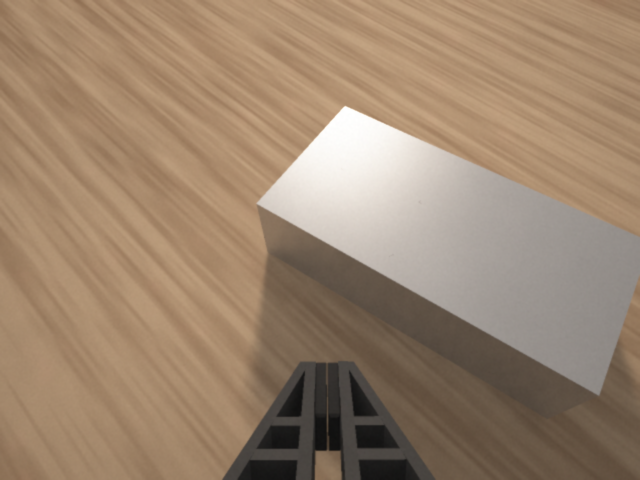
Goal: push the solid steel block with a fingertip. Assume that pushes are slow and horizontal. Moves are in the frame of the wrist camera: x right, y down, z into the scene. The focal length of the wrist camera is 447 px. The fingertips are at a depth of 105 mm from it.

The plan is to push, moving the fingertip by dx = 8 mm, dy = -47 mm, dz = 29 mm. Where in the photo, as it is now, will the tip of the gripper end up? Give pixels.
(352, 192)

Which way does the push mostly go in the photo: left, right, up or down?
up

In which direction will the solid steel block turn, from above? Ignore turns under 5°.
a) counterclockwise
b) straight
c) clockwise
c
